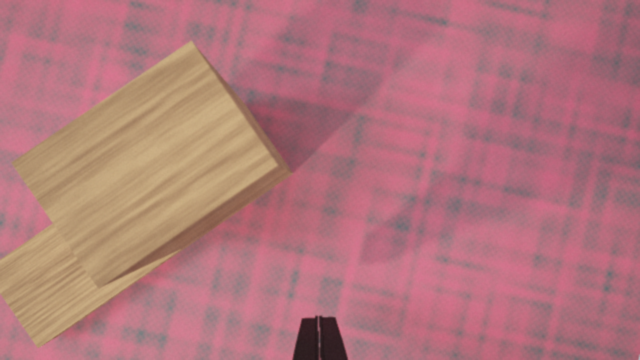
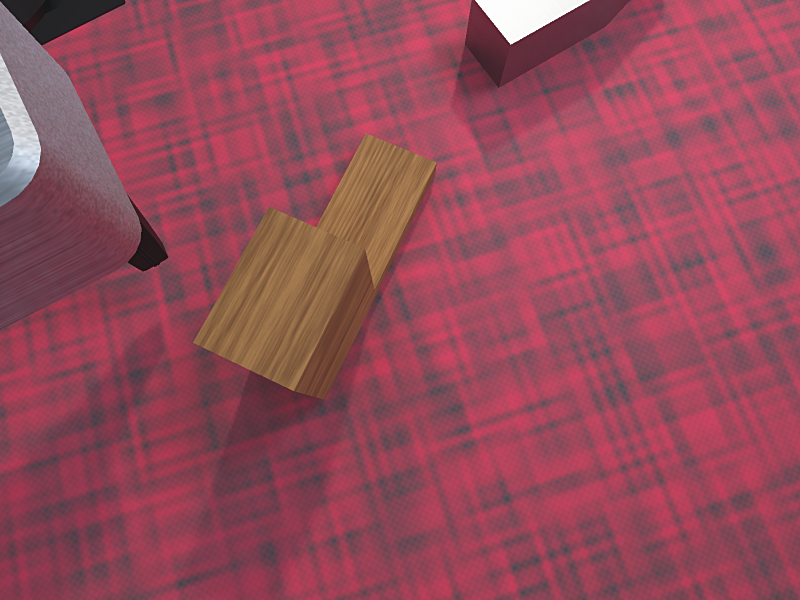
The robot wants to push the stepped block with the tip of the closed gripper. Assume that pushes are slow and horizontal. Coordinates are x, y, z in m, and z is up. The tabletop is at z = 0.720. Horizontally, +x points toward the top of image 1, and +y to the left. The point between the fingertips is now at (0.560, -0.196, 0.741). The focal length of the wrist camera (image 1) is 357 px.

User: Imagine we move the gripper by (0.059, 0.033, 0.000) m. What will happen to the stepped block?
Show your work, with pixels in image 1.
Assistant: The push goes from (318, 325) to (214, 141).
In image 1, it goes mostly up.
The center of mass is at (171, 187).
The push's line passes right of the center of mass.
Pushing up, right of the center of mass, turns it counterclockwise.
Answer: It slides, and turns counterclockwise by about 25° (seen from above).

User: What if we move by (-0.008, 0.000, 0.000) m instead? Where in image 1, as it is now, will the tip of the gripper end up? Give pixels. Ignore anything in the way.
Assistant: (318, 349)
